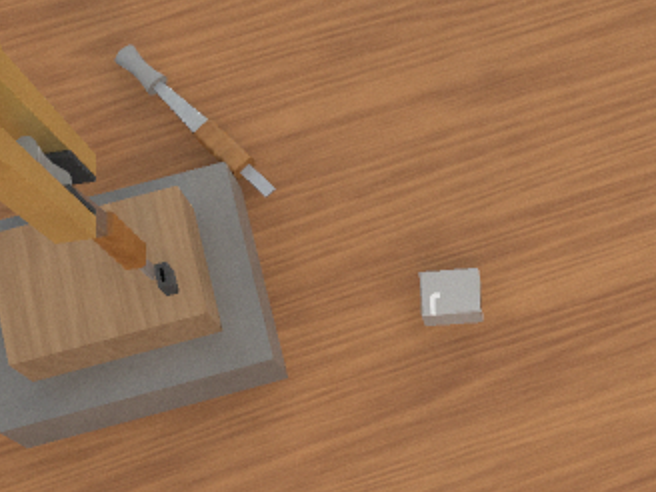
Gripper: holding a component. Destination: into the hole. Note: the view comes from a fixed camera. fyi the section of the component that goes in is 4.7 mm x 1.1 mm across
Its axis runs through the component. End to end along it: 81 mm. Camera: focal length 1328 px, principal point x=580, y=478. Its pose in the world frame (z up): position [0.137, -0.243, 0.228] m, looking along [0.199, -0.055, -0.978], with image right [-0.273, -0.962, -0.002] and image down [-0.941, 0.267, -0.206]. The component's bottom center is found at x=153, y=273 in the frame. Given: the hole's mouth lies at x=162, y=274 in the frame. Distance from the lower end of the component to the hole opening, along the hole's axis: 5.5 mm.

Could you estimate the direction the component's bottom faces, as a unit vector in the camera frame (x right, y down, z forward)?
[0.11, 0.25, 0.96]
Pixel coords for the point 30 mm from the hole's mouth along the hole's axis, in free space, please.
x=132, y=239
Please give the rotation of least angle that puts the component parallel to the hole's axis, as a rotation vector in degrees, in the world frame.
[5, -4, 0]
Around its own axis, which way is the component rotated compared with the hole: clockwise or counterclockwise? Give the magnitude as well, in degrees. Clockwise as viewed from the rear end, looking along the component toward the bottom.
Hard to tell from this view: probably between 31 degrees clockwise and 3 degrees counterclockwise. I'd look again from closer, or from another side.
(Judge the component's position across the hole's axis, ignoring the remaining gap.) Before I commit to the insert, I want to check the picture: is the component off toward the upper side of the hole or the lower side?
It's off toward the lower side in the picture.
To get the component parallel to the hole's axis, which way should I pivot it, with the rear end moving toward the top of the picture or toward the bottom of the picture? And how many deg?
Down, 3 degrees
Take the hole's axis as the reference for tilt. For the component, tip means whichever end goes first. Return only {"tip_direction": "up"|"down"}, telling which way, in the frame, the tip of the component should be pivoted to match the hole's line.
{"tip_direction": "up"}
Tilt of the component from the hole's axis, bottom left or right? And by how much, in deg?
Right, 6 degrees
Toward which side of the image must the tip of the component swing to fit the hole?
Left
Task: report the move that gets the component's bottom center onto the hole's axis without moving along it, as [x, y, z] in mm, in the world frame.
[1.2, -1.6, 0.0]
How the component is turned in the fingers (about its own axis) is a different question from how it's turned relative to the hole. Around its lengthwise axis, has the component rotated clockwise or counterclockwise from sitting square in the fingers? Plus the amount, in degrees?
Hard to tell from this view: probably between 23 degrees clockwise and 12 degrees counterclockwise. A closer look or another angle would help.
